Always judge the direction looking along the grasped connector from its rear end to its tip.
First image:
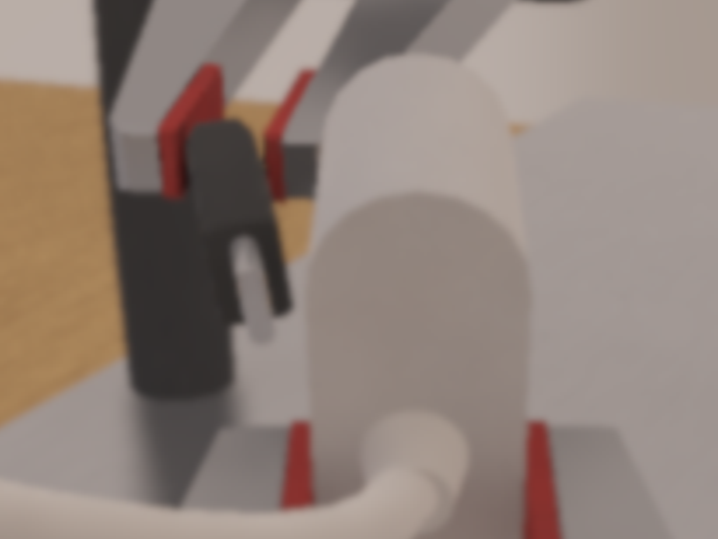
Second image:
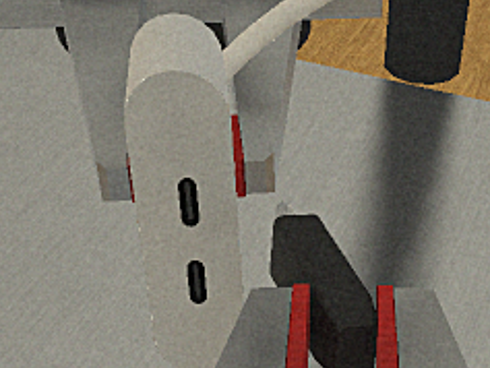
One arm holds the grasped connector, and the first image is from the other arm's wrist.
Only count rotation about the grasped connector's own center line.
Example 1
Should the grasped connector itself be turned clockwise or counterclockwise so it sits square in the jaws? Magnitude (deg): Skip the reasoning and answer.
counterclockwise, 7°
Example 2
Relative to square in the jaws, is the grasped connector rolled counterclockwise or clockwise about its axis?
clockwise
